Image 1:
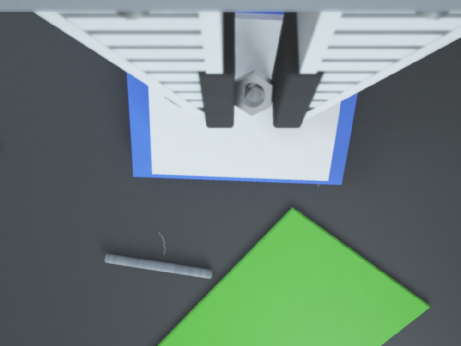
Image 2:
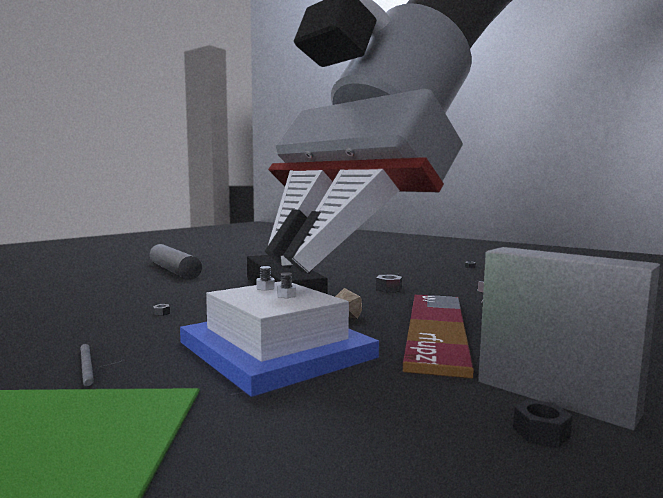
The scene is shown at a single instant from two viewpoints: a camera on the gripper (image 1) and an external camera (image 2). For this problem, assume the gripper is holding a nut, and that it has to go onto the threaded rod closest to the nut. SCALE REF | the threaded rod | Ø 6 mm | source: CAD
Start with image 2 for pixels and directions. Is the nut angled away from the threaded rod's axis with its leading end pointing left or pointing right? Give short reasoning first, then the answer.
Leading end at (291, 264)
10 mm back along its center line: (288, 245)
If it were straight, that would be at (290, 245)
The difference has a component of 2.0 px left
At about 1.95 px/mm, that's 2.0 / 1.95 = 1.0 mm
Its tail end leans asin(1.0 / 10) = 6° that way, so its leading end points right
Answer: right
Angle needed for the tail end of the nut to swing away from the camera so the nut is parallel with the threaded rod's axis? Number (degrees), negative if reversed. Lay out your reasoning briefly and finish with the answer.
If it were straight, the nut would be seen about 80° from end-on
It's seen about 87° from end-on
Its tail end leans 87 - 80 = 7° away from the camera, so its leading end points toward the camera
Answer: -7
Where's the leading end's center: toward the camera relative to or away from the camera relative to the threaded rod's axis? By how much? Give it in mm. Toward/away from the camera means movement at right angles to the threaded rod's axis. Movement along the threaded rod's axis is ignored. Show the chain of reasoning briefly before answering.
Image 2: leading end at (291, 264), threaded rod at (286, 273)
Image 1: leading end at (254, 89), threaded rod at (256, 98)
Let g be the gap along the axis, d the offset away from image 2's camera, and s the offset to the right in image 2
s ≈ 2.4 mm
In image 2 it looks 4.6 mm out along the axis: 0.98 g + 0.2 d = 4.6
In image 1 it looks -2.3 mm out along the axis: 0.27 g - 0.72 d - 0.64 s = -2.3
Solving: g = 4.2 mm, d = 2.6 mm
Answer: 2.6 mm away
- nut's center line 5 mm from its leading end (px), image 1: (252, 95)
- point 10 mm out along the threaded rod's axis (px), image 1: (258, 109)
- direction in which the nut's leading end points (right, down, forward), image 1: [0.16, -0.43, 0.89]
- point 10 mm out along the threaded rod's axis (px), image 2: (286, 254)
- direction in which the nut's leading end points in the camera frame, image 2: [0.10, 0.99, 0.03]
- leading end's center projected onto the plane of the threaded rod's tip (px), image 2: (291, 272)
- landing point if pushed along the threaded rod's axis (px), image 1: (253, 86)
